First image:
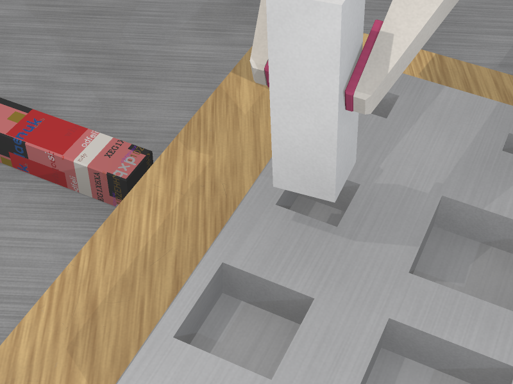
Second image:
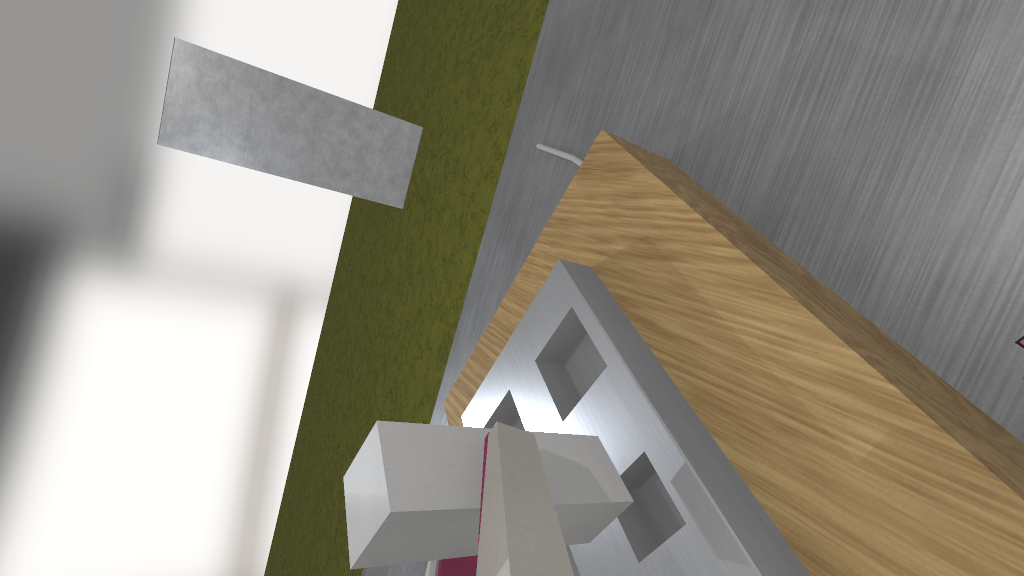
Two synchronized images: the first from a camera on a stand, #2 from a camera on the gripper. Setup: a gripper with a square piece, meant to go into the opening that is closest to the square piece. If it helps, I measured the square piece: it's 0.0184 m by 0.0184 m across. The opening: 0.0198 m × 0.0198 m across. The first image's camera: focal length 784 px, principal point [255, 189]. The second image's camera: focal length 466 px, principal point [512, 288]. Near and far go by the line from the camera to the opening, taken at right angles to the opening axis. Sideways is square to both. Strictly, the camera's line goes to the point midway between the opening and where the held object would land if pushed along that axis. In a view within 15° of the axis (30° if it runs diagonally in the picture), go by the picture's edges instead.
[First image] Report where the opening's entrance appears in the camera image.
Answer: [318, 194]
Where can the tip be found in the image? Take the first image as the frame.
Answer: [315, 174]
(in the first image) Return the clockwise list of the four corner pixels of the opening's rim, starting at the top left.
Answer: [301, 164], [360, 184], [337, 226], [275, 204]
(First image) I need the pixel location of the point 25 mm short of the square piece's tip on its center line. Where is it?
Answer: [315, 103]
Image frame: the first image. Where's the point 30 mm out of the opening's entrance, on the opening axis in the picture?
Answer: [328, 118]
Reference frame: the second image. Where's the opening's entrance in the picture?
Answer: [641, 506]
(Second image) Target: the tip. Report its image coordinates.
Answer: [593, 488]
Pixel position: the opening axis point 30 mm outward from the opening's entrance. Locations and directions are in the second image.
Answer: [550, 515]
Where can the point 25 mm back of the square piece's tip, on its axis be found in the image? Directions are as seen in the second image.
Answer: [516, 489]
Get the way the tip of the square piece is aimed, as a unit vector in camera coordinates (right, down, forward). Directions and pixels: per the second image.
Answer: [0.80, 0.23, 0.56]
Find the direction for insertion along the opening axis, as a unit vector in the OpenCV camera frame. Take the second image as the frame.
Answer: [0.85, 0.17, 0.51]
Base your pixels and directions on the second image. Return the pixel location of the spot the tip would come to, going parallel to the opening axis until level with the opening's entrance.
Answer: [631, 485]
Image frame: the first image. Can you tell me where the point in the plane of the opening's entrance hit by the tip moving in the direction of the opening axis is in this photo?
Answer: [311, 206]
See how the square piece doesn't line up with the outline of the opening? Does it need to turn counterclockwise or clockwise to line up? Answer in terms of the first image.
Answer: clockwise
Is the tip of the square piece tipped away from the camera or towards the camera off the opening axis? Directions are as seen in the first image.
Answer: Towards
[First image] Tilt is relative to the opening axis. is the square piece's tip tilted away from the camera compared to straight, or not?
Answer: no
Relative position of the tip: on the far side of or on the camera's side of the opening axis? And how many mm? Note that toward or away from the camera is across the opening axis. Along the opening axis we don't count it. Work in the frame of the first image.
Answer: Camera's side, 5.4 mm
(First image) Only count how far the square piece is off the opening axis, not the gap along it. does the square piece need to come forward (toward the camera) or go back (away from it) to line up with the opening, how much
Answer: back, 5.4 mm
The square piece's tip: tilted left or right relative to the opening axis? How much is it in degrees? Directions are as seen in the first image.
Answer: Right, 5°
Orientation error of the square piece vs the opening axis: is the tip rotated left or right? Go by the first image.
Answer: Right
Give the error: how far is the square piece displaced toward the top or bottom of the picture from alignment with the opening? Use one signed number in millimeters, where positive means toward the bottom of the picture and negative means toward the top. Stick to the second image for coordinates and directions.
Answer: -5.1 mm
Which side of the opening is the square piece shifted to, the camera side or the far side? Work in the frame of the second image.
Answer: The far side, 2.5 mm.
